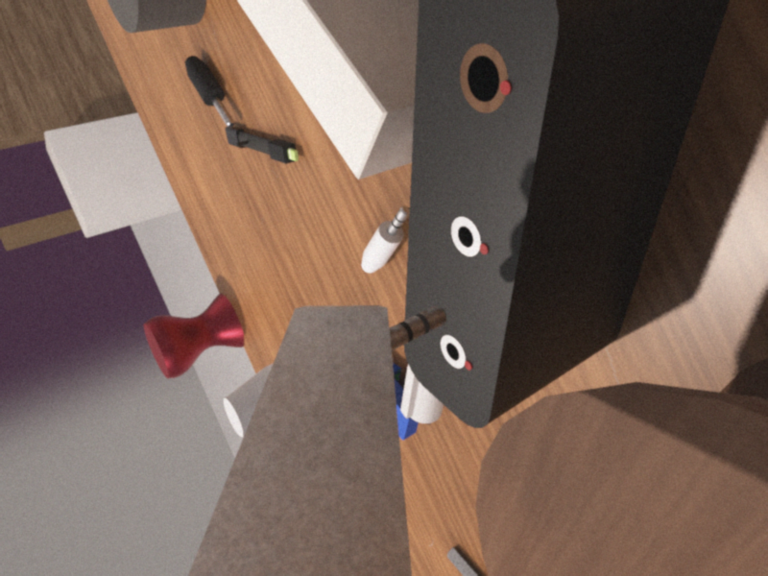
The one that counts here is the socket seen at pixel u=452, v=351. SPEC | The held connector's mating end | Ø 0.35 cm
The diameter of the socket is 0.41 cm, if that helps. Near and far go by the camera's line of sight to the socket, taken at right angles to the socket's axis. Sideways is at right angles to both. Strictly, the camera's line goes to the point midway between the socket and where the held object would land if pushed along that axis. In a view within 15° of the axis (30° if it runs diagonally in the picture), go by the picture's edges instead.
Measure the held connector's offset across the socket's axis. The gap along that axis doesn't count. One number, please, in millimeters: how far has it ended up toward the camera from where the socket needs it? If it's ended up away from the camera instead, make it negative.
+19.9 mm

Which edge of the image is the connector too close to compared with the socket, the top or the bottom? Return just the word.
top
